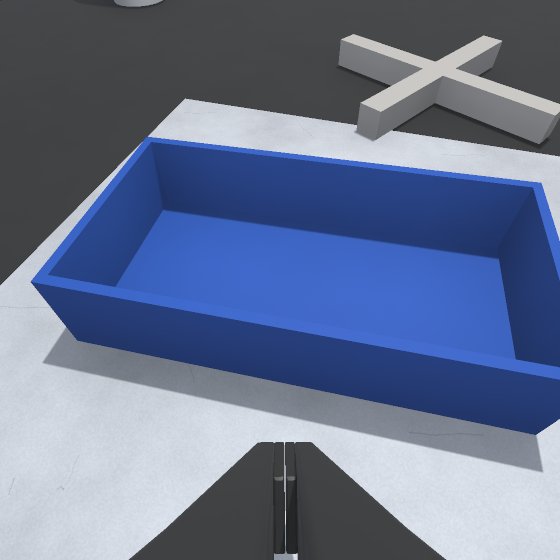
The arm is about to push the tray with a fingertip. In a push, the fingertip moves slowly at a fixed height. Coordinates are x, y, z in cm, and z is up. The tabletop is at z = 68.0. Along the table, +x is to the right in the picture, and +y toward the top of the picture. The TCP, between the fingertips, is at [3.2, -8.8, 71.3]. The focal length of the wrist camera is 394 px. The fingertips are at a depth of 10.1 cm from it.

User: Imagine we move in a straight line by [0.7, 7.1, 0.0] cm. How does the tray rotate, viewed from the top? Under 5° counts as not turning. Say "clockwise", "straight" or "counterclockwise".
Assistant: straight
